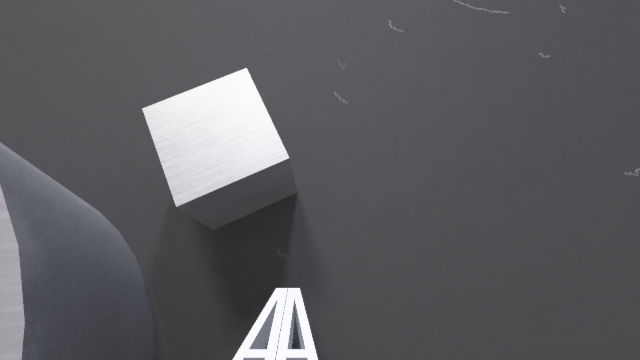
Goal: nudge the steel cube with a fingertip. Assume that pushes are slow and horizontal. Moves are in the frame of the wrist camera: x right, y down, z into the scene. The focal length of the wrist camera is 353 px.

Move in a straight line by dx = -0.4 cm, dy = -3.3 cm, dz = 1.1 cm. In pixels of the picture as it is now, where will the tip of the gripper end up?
(277, 178)

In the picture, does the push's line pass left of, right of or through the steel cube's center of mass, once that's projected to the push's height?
Right of it

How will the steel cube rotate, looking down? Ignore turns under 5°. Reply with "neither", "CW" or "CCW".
CCW
